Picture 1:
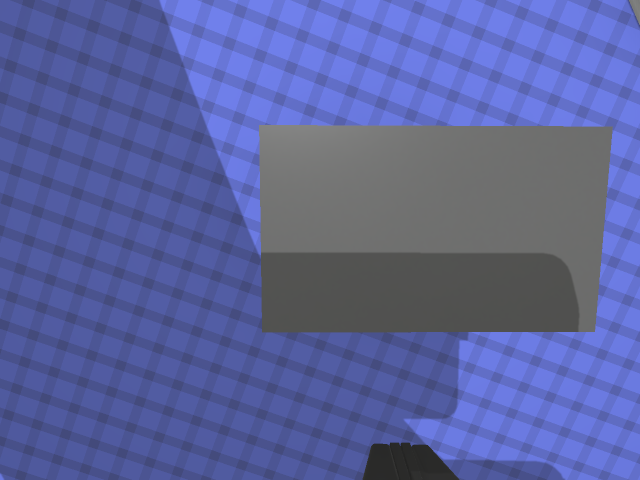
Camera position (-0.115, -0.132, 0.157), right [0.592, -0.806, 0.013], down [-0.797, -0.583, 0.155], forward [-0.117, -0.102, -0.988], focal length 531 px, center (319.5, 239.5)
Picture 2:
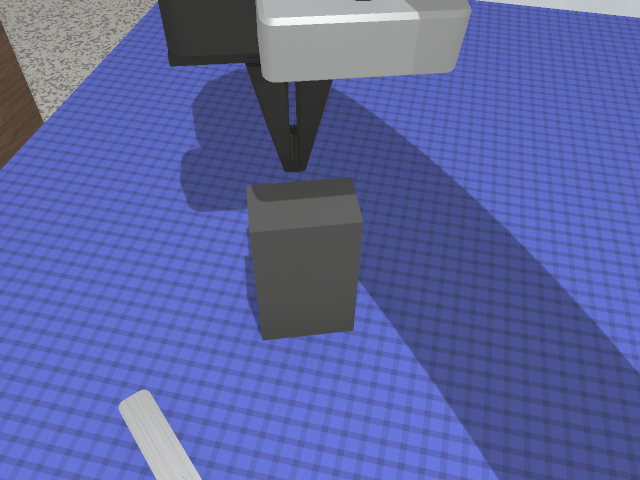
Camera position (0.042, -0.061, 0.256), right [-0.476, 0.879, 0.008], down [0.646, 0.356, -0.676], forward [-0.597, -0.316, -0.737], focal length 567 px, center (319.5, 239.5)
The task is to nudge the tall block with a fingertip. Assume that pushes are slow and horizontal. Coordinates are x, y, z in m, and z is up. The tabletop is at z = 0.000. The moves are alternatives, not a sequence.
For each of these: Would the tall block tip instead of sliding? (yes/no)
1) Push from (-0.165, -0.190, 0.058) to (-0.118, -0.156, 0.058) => yes
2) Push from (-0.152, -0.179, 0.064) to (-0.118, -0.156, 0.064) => yes
